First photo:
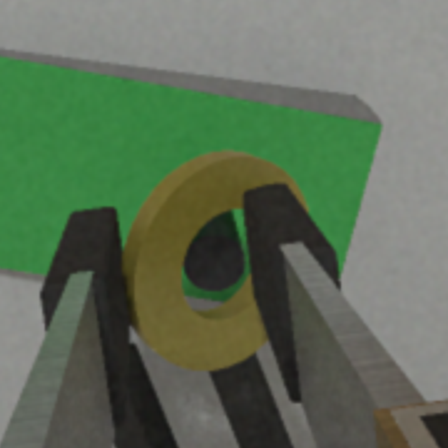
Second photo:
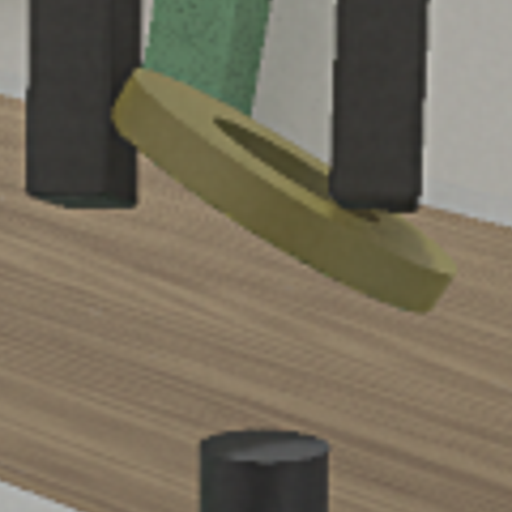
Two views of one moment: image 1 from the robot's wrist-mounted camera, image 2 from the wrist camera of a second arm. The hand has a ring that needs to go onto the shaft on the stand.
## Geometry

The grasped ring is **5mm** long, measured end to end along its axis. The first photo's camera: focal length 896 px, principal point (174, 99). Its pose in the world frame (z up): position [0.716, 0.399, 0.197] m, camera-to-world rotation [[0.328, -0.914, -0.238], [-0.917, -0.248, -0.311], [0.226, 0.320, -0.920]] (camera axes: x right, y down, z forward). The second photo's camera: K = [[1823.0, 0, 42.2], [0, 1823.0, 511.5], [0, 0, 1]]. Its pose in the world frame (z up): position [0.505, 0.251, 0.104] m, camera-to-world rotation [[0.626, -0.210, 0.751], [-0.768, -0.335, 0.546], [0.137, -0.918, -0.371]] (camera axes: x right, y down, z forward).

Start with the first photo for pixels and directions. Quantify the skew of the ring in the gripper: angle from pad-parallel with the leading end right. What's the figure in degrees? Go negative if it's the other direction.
-31
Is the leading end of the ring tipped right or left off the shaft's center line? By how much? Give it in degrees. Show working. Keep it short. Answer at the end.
Leading end at (212, 256)
10 mm back along its center line: (249, 275)
If it were straight, that would be at (218, 285)
The difference has a component of 32.8 px right
At about 6.31 px/mm, that's 32.8 / 6.31 = 5.2 mm
Its back end leans asin(5.2 / 10) = 31° that way, so its leading end points left
=> 31° left
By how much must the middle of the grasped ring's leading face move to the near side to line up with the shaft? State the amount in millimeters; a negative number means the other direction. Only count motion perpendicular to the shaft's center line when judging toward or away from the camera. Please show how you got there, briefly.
The first photo: leading end at (212, 256), shaft at (214, 263)
The second photo: leading end at (271, 210), shaft at (263, 445)
Let g be the gap along the axis, d the offset away from the first photo's camera, and s the offset to the right in the first photo
s ≈ 0.0 mm
In the first photo it looks -1.2 mm out along the axis: 0.47 g + 0.88 d = -1.2
In the second photo it looks 22.8 mm out along the axis: 0.97 g - 0.25 d - 0.01 s = 22.8
Solving: g = 20.4 mm, d = -12.2 mm
=> -12.2
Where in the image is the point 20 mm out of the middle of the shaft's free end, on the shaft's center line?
(225, 317)
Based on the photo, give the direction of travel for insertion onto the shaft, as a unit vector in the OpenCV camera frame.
[-0.05, -0.29, 0.95]
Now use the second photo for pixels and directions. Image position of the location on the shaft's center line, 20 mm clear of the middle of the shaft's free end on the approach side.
(267, 231)
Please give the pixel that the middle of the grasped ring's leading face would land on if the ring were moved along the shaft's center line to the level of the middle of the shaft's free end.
(267, 414)
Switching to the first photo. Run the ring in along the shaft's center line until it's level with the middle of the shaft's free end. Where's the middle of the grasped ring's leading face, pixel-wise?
(203, 206)
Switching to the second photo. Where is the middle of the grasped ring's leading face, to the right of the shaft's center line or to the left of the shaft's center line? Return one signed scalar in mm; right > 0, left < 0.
0.3
